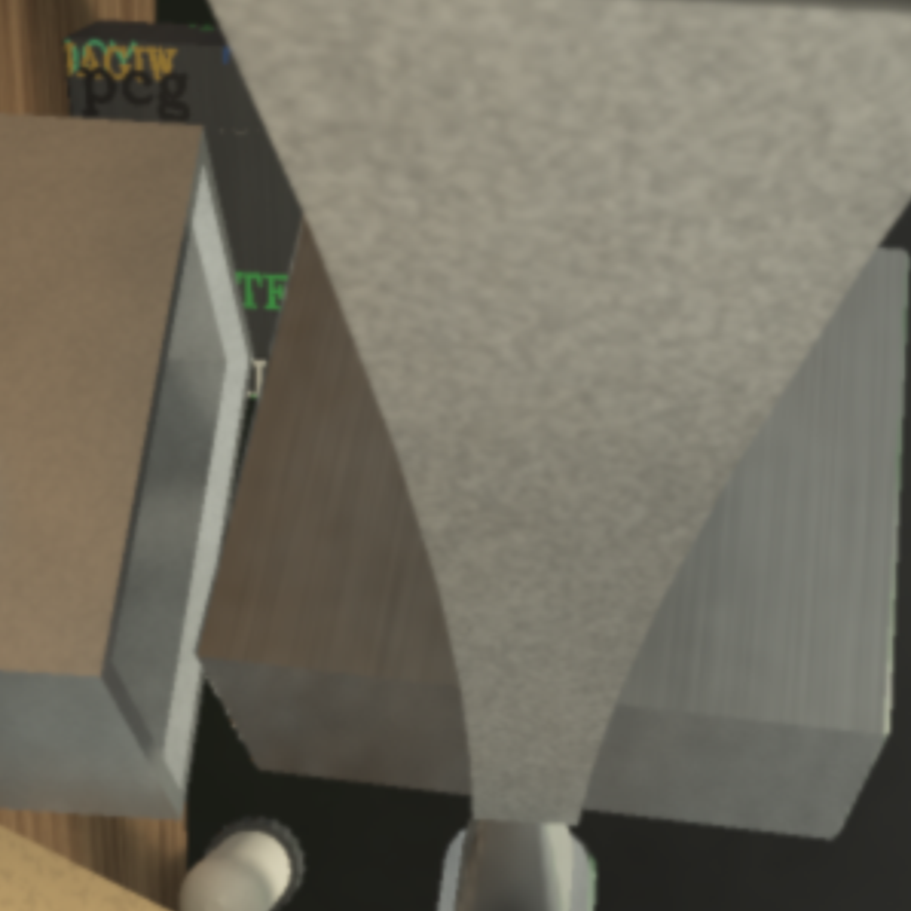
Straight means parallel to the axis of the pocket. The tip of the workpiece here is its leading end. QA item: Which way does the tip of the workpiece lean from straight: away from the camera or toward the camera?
The tip leans 5.4° away from the camera.

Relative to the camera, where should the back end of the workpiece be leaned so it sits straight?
Away from the camera

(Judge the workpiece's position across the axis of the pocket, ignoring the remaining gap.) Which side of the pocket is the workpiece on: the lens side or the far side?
the lens side

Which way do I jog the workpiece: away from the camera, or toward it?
away

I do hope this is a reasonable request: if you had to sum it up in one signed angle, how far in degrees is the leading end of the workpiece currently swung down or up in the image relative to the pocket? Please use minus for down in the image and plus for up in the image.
+2.2°

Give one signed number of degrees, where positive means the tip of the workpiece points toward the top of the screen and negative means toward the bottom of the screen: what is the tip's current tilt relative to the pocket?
2.2

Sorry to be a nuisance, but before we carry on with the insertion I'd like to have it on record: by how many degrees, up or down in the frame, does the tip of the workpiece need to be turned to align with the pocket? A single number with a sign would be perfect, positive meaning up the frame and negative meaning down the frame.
-2.2°
